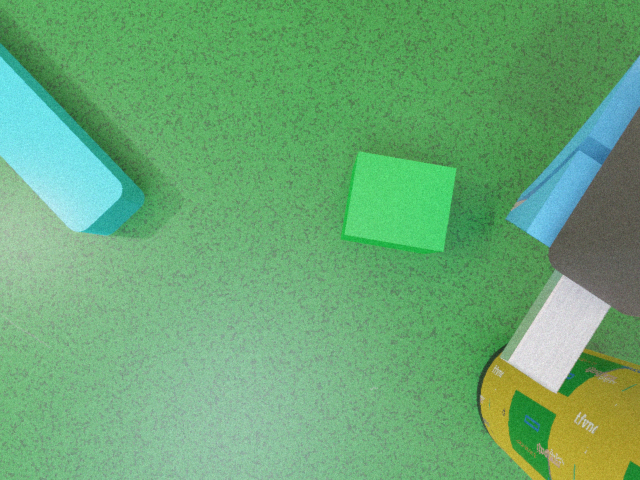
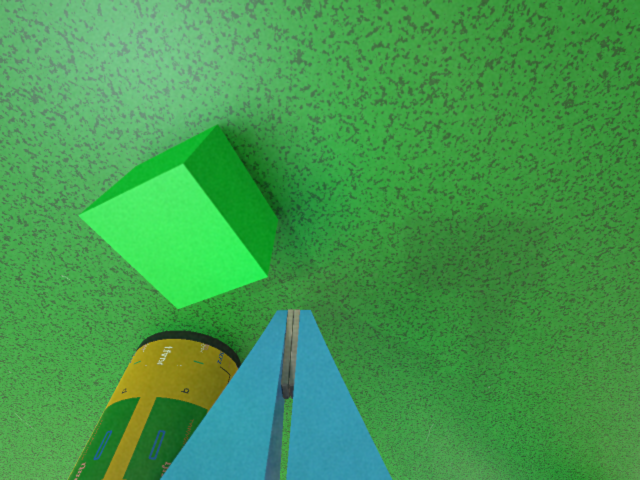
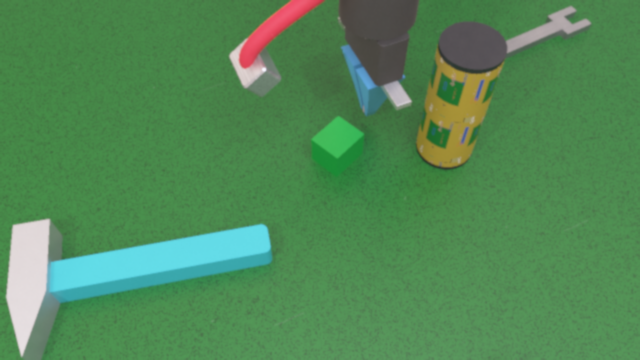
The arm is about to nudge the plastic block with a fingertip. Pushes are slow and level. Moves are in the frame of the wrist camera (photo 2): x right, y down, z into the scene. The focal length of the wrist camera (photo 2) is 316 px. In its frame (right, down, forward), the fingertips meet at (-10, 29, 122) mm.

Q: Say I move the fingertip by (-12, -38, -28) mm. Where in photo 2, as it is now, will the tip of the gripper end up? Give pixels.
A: (248, 211)

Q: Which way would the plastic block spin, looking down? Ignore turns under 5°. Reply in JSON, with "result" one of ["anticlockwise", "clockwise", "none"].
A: {"result": "anticlockwise"}
